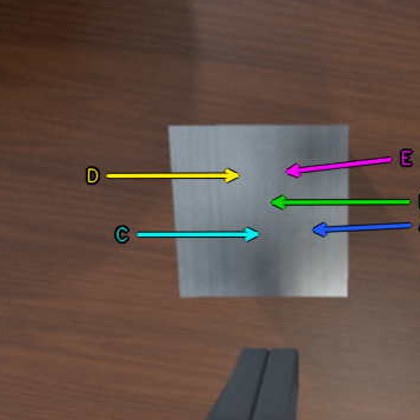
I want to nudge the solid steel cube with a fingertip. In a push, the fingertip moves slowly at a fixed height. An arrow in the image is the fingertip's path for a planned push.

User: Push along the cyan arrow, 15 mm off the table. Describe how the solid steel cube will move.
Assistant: It slides, and turns counterclockwise by about 15° (seen from above).
